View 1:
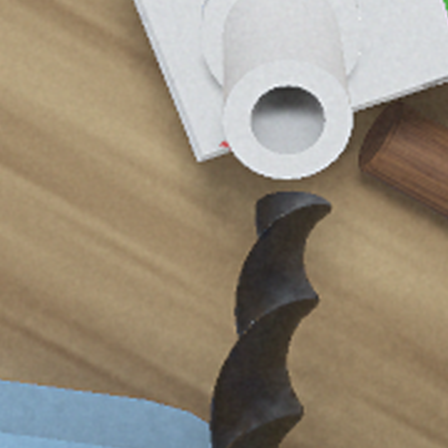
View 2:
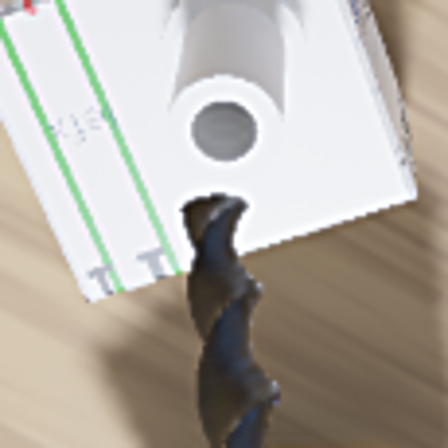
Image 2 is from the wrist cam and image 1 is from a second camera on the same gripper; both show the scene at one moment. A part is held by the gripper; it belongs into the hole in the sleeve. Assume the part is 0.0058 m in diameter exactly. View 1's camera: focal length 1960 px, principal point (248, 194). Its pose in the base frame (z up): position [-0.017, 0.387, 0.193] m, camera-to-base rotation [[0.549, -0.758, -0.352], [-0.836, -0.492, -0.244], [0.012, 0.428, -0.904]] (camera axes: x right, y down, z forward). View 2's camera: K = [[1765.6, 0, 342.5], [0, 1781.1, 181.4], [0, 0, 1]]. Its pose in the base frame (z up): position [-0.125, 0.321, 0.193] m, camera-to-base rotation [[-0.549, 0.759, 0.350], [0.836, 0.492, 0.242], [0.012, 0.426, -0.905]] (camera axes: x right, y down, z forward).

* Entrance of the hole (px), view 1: (287, 120)
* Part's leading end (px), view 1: (293, 206)
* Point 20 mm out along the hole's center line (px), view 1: (295, 230)
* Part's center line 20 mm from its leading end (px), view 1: (269, 340)
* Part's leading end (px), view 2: (214, 207)
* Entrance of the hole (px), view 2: (224, 131)
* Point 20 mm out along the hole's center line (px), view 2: (212, 232)
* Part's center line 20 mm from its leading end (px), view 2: (230, 329)
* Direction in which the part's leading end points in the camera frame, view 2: [-0.12, -0.42, 0.90]
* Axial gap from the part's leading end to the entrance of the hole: 15.8 mm
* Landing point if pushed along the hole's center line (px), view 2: (224, 129)
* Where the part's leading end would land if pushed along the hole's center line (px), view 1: (287, 122)

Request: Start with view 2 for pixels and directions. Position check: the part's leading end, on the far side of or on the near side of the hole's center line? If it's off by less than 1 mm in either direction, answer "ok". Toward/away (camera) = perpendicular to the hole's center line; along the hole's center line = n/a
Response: ok

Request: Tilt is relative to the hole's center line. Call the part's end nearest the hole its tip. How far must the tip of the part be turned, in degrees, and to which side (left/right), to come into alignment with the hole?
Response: 6 degrees, right

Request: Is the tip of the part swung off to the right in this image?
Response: No.

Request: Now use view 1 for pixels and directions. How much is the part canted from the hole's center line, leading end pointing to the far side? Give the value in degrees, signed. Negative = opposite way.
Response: 1
